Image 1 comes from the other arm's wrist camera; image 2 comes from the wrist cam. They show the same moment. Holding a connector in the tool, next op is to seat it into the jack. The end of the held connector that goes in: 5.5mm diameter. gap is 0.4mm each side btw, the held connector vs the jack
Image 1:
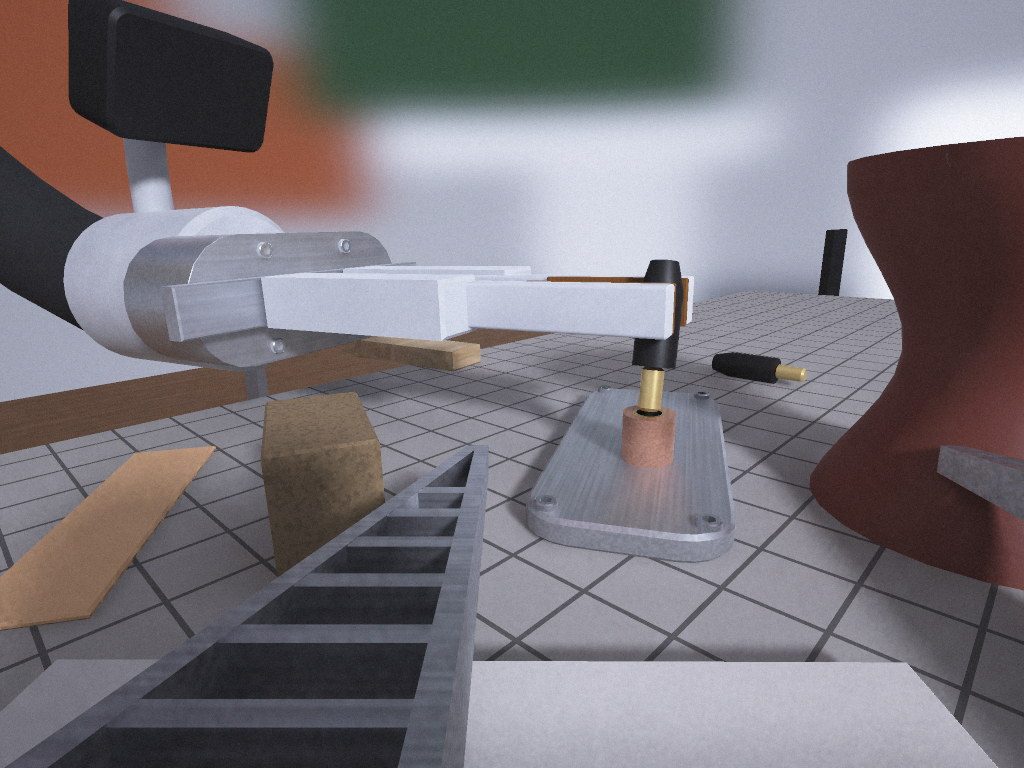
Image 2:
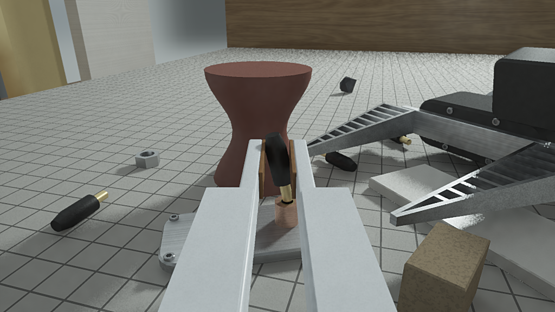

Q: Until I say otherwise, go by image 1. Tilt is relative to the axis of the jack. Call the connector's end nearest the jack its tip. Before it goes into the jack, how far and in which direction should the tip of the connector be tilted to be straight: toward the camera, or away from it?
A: 12.3° away from the camera

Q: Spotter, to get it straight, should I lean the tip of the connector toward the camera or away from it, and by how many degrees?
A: Away from the camera, 12.3°

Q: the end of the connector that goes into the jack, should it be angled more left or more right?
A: right

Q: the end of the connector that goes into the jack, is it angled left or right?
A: left

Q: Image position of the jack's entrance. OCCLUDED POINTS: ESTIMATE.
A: [649, 412]

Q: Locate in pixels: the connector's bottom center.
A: [648, 411]

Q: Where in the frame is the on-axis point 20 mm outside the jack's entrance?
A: [653, 332]

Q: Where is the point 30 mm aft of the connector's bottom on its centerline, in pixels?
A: [661, 288]

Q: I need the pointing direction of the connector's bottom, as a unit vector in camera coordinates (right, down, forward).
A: [-0.09, 0.99, 0.08]

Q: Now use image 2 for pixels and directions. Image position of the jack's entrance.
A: [287, 201]

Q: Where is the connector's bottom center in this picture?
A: [288, 200]

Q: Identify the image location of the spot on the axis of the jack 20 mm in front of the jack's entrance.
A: [287, 165]

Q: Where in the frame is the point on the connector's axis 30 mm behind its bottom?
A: [275, 147]

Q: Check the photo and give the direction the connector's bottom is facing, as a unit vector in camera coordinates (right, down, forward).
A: [0.22, 0.90, 0.37]

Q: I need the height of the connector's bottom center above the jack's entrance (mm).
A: 0.6 mm

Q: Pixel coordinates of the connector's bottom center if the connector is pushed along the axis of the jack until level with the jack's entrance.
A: [288, 201]

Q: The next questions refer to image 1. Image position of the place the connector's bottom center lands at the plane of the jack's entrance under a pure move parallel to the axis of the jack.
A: [648, 413]

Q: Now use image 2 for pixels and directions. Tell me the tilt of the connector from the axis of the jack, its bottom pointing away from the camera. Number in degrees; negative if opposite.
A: 0.5
